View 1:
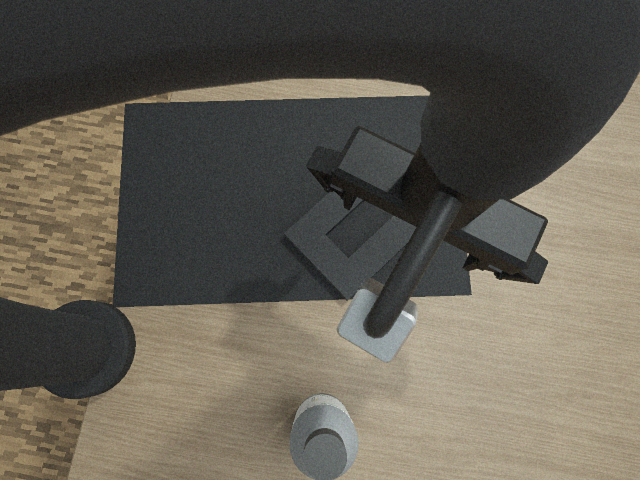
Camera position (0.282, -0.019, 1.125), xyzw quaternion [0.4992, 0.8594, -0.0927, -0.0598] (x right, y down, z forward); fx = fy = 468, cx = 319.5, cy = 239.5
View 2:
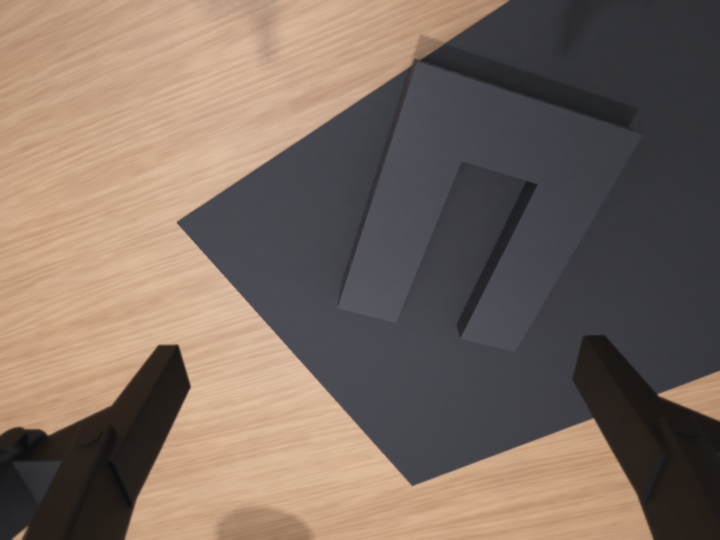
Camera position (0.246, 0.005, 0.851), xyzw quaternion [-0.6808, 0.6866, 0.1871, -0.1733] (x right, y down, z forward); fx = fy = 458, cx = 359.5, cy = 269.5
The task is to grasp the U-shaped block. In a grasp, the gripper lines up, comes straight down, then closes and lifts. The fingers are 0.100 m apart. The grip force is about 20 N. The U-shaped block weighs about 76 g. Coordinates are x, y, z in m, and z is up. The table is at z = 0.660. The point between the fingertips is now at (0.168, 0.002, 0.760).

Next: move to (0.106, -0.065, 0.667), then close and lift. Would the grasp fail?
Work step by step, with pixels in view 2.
Open fingertips: (409, 334) and (614, 329)
Their height above the table: 0.007 m
Way in: clear.
The fingers overlap it by 0.004 m from their tips.
Width at the pads: 0.031 m
Once gripped, the pads press on it about 5° from head-on.
Weight: about 76 g
Center of mass: (476, 214), 0.063 m horizontally from the middle of where it's gripped
The pads can hold that.
Answer: No.
